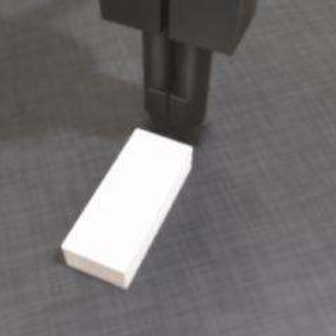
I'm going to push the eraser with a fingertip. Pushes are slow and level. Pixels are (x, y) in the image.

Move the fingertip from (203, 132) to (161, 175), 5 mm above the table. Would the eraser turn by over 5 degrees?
No
